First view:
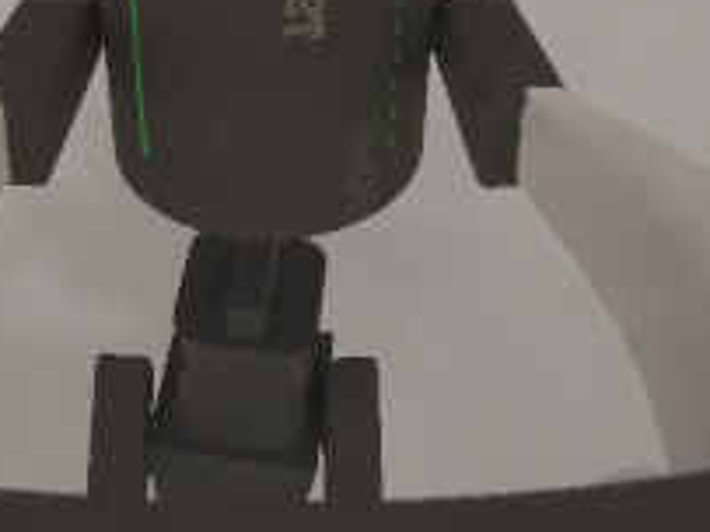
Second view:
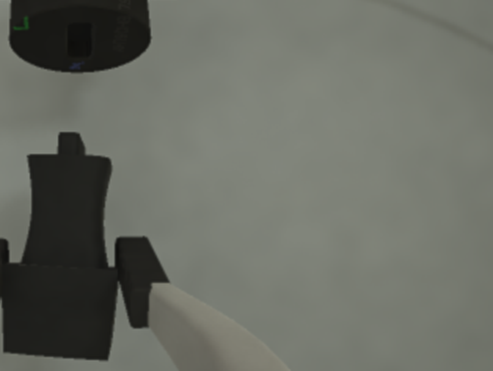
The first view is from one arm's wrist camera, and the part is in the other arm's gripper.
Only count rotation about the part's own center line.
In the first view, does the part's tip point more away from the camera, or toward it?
Toward

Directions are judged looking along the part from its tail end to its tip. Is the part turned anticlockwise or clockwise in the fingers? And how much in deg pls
7.0 degrees anticlockwise
